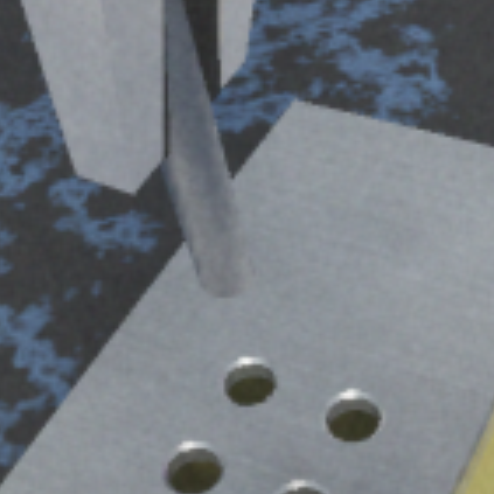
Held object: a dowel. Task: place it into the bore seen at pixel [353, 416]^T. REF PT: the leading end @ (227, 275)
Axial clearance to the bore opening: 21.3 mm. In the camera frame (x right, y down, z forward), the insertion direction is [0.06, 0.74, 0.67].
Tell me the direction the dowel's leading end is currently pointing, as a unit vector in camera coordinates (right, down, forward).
[0.10, 0.67, 0.74]
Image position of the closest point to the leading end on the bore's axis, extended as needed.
(341, 299)
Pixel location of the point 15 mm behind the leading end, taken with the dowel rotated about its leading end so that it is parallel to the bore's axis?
(207, 173)
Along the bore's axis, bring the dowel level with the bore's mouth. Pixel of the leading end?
(251, 391)
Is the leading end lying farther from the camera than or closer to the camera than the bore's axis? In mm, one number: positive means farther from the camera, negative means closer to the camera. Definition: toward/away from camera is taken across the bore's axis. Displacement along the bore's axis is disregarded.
6
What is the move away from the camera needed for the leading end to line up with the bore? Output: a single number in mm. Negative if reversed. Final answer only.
-6
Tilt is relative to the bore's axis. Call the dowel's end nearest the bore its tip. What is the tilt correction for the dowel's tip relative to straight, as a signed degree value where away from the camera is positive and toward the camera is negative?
-6°
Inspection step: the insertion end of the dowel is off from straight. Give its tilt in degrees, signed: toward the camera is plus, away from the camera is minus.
-6°
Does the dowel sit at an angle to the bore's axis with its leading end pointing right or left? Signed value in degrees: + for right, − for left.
3
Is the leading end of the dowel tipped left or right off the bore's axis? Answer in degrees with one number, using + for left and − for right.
-3
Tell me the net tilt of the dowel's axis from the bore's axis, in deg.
6
